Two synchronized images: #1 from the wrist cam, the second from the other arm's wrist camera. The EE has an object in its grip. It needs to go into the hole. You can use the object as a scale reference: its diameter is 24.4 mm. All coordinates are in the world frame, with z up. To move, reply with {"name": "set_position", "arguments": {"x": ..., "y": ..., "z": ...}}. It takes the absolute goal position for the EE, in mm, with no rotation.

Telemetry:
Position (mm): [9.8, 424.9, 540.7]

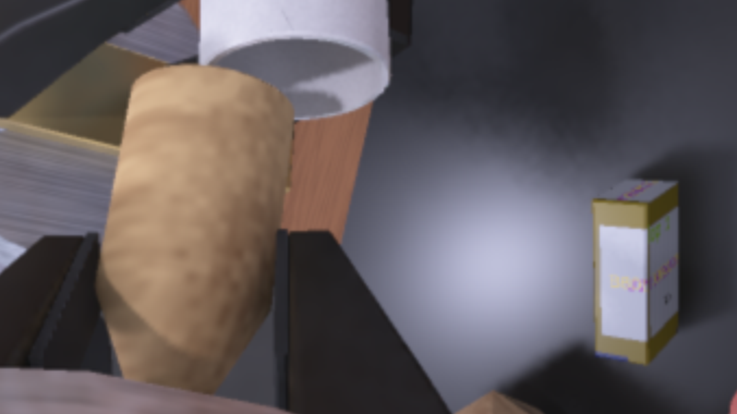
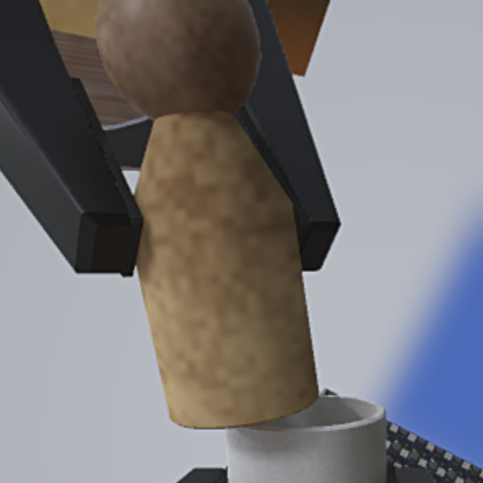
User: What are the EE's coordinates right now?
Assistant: [9.8, 424.9, 540.7]
